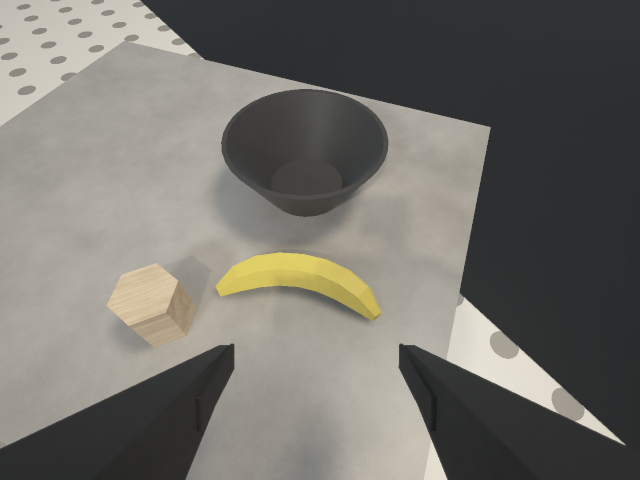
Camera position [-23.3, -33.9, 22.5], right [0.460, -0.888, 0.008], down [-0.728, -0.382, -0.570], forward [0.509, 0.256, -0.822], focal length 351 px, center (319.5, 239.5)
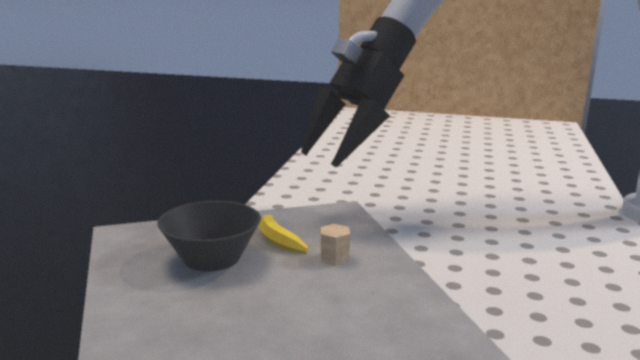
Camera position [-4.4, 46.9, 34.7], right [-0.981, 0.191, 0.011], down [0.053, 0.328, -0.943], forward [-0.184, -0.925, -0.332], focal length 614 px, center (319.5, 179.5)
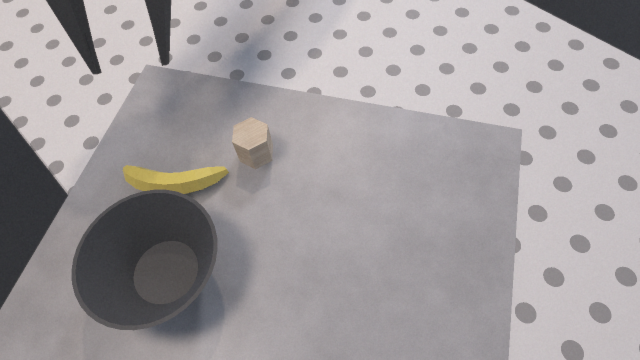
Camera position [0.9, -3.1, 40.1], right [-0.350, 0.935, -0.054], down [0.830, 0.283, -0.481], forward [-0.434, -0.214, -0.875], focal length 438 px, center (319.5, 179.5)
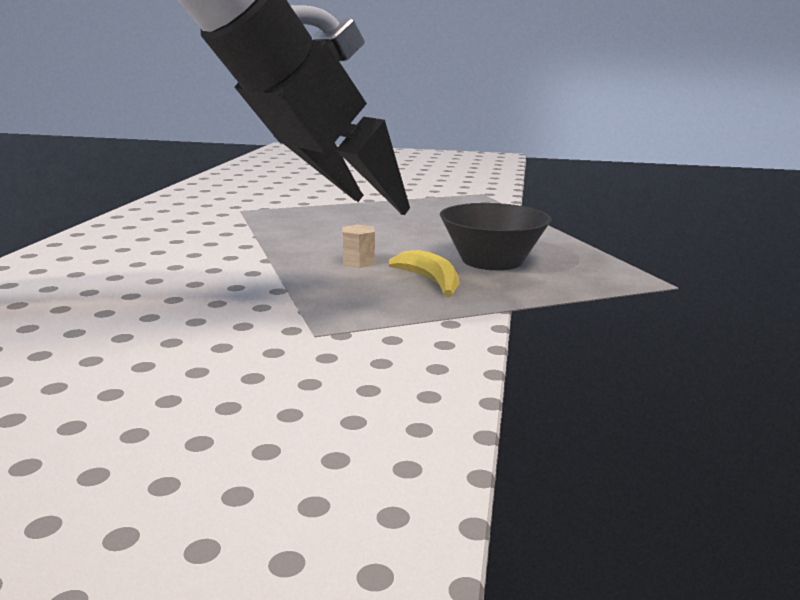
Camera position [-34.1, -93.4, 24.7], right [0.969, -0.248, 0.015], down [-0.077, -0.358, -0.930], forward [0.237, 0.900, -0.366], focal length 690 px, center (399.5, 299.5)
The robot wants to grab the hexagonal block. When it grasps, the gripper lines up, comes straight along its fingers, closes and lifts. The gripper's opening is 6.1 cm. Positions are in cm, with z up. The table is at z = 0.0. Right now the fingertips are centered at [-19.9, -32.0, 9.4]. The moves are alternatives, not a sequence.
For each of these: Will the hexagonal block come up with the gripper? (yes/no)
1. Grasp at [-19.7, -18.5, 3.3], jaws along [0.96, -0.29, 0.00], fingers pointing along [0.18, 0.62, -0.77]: no
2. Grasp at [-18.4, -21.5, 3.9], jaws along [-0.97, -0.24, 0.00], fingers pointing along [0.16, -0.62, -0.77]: no
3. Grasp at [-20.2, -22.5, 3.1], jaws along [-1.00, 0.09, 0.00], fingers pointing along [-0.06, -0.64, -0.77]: yes
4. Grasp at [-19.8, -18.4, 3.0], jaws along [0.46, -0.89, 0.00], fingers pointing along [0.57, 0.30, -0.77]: no
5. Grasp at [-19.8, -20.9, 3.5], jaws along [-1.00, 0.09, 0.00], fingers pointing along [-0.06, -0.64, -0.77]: yes
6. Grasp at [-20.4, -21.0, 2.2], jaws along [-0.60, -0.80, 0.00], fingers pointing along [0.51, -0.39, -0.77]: yes
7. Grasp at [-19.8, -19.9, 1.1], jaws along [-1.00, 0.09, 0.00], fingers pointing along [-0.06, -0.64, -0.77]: yes
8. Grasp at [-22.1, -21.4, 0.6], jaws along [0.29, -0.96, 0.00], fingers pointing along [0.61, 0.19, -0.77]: no
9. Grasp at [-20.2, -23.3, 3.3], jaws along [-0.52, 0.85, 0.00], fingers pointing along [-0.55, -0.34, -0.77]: no
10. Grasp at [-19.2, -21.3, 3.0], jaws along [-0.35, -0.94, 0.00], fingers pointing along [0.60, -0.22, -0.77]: yes
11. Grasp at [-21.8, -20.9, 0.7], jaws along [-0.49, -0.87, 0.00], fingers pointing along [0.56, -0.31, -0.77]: no
